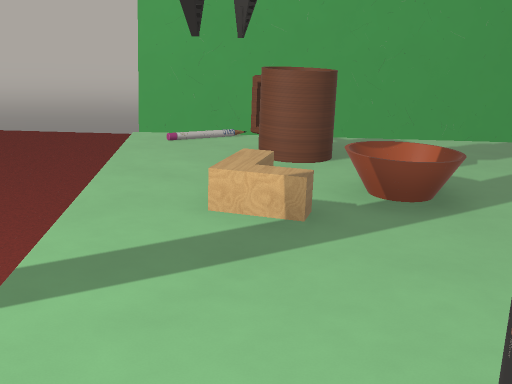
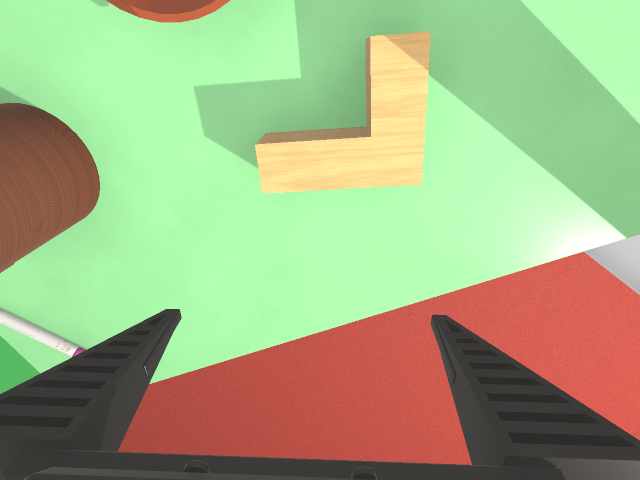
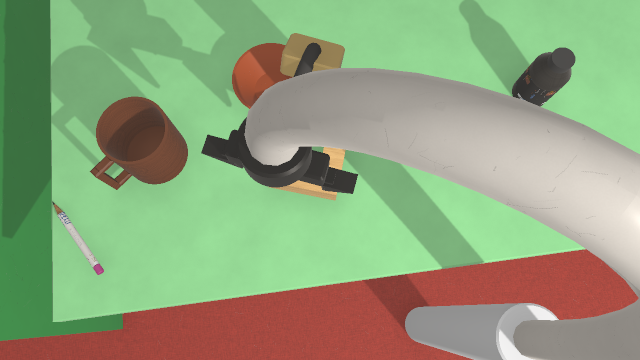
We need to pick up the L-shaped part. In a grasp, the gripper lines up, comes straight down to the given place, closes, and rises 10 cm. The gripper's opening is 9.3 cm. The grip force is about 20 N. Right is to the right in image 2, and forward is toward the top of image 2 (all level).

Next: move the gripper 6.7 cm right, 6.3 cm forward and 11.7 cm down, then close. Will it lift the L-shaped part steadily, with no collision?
Yes

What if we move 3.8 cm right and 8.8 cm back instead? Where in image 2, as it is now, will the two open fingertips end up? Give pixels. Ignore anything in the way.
(291, 460) and (486, 467)

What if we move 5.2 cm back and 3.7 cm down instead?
(225, 346) and (399, 351)
